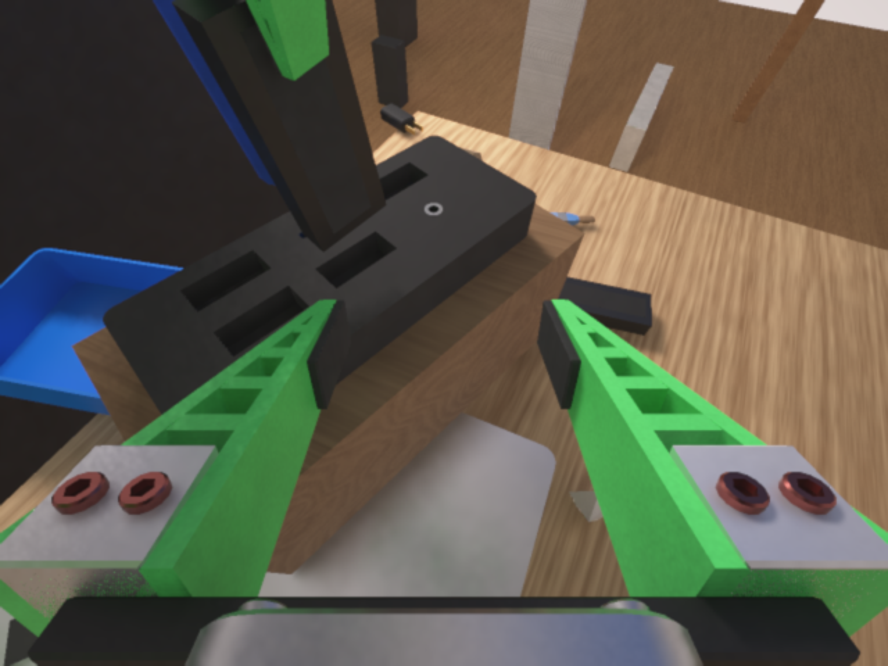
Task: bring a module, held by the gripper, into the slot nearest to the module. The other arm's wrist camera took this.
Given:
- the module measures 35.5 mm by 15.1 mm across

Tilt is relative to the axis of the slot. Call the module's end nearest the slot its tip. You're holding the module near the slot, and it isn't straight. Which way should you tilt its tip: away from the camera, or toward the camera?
toward
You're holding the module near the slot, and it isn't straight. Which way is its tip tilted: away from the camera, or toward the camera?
away
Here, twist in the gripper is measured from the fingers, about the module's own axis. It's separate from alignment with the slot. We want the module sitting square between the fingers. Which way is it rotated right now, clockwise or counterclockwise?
Right now it's rotated clockwise, by 10°.
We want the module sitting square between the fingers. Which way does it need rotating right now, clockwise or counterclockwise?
It needs rotating counterclockwise, by 10°.
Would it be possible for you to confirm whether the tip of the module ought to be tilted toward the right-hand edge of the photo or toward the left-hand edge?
It ought to be tilted toward the left-hand edge.
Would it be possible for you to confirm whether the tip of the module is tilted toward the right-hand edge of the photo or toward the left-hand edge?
It is tilted toward the right-hand edge.
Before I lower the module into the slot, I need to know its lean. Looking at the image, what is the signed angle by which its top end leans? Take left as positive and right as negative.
6°
